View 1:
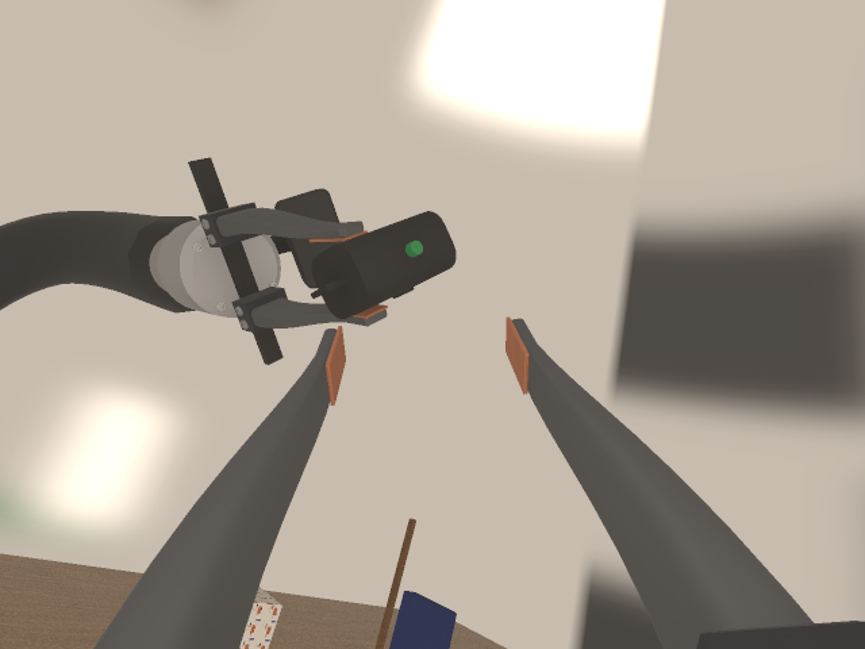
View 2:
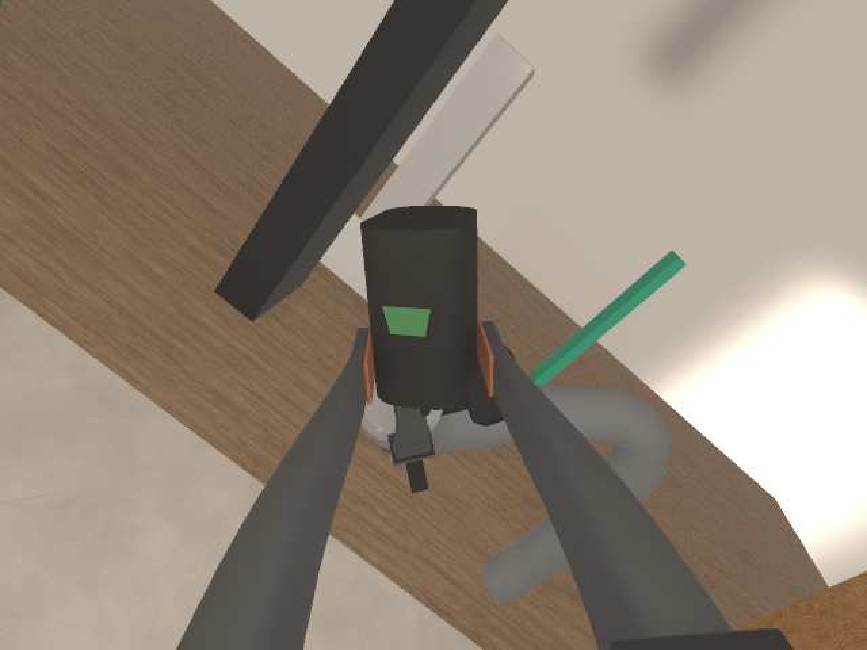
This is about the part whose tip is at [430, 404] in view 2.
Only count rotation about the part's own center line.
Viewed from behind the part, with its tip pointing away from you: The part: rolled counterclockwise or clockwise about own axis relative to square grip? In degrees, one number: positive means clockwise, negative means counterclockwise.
18
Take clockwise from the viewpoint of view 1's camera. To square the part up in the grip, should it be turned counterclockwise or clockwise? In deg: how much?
18 deg clockwise
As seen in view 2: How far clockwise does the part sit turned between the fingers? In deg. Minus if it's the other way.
18
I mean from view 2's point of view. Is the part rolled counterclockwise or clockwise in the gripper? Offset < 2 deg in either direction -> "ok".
Clockwise
